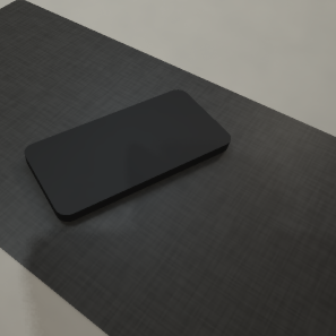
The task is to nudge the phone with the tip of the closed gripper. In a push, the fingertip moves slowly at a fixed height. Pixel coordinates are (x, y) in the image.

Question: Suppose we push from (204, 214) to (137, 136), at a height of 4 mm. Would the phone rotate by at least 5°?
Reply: Yes.
